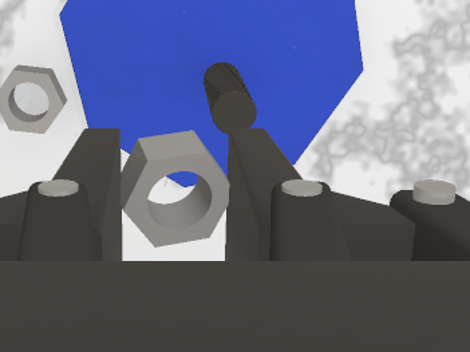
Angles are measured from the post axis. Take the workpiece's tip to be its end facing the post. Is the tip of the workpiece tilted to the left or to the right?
The tip is tilted to the left.
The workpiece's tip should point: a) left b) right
b
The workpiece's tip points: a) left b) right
a
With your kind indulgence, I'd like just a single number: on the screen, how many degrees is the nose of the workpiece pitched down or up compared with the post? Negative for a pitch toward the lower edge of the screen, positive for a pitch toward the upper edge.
+10°
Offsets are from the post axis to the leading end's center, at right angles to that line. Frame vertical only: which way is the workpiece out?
Toward the bottom
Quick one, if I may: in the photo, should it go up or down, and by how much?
Up, 0.8 mm
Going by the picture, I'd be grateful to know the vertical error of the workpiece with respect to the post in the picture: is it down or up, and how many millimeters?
Down, 0.8 mm
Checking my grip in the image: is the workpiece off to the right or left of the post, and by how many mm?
Left, 14.8 mm
